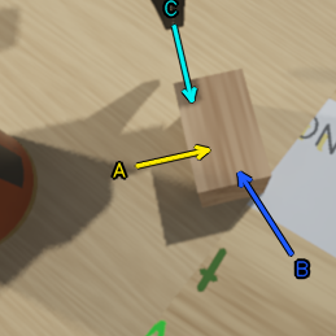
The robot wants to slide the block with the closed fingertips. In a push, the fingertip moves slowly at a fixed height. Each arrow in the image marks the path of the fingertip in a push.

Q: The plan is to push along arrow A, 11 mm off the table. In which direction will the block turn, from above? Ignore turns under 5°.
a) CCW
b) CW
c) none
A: c

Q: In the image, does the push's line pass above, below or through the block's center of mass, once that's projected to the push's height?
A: Through it

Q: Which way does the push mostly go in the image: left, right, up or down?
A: right

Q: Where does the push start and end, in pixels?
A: From (137, 165) to (207, 150)
